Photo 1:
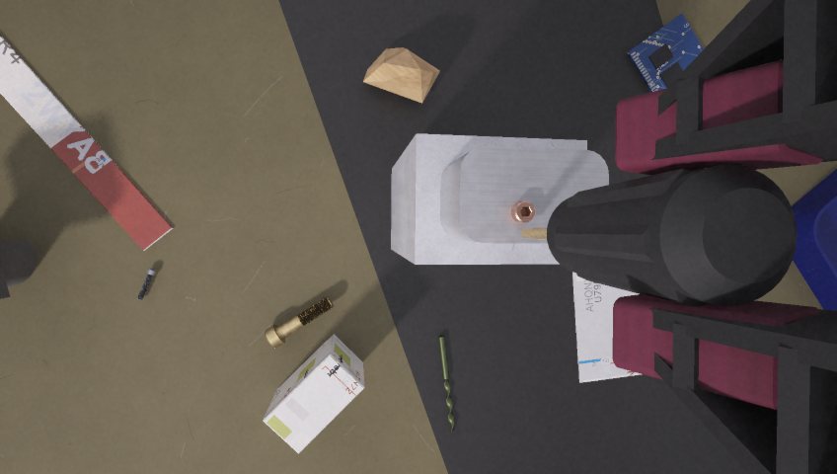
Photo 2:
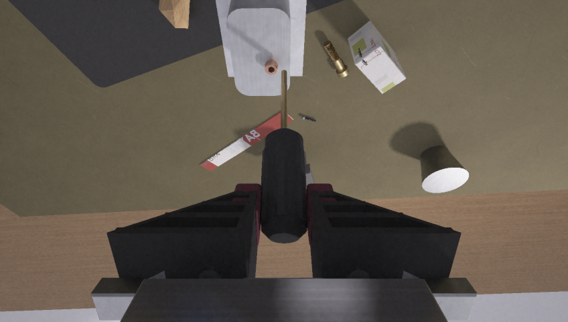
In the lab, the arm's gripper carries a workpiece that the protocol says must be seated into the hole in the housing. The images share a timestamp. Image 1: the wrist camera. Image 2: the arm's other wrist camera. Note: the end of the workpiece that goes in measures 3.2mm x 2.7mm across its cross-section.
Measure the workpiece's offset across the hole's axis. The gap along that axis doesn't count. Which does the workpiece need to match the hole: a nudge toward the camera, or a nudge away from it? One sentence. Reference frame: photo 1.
It needs a nudge away from the camera.
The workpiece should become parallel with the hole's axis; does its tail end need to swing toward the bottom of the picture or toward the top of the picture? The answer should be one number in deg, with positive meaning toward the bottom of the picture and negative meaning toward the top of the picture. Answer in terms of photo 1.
1
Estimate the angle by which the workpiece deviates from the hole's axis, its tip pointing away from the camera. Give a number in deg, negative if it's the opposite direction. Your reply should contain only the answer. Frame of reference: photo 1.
6
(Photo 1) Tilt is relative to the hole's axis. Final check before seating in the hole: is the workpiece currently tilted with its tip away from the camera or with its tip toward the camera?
It is tilted with its tip 6° away from the camera.
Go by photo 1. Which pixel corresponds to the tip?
(525,233)
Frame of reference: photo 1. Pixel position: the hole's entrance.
(525,211)
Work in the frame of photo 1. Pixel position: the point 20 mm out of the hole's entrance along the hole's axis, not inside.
(554,209)
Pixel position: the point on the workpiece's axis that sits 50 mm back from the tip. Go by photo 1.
(599,234)
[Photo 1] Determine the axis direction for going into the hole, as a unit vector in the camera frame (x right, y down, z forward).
[-0.14, -0.03, 0.99]
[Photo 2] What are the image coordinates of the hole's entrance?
(271,69)
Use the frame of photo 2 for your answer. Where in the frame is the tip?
(284,71)
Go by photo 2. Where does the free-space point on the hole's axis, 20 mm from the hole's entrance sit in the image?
(270,94)
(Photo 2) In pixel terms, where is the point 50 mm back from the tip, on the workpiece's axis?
(284,152)
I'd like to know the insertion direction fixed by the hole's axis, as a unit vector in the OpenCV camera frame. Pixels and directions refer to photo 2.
[-0.02, -0.78, 0.63]
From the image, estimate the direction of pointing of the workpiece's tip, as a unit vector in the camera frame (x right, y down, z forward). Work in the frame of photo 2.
[0.00, -0.83, 0.55]
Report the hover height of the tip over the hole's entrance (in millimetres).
1.2 mm
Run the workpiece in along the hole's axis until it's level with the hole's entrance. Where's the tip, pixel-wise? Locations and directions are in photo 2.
(284,70)
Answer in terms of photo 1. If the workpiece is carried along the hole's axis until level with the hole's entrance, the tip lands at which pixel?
(524,233)
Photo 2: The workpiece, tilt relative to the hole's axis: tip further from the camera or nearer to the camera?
nearer
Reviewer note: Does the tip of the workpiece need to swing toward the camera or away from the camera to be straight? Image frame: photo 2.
The tip needs to swing 6° away from the camera.
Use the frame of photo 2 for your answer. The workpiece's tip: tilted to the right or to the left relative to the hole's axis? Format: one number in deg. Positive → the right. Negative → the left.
1
